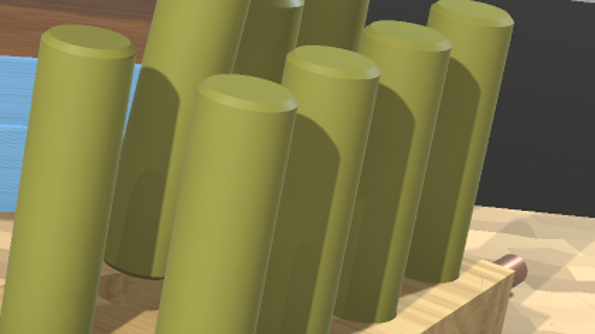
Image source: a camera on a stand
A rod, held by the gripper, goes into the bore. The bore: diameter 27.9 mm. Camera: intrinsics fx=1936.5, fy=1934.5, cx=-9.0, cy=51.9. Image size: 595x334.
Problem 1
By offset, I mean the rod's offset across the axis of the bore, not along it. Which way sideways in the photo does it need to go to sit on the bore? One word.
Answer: right

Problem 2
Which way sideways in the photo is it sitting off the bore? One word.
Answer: left

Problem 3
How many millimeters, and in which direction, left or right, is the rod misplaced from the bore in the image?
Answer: 1.0 mm, left

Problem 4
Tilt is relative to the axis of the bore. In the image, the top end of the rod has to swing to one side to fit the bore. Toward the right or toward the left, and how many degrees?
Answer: Toward the left, 4°

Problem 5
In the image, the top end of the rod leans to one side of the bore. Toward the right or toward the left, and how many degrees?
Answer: Toward the right, 4°

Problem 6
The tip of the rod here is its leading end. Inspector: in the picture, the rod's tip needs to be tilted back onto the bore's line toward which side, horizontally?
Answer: Right
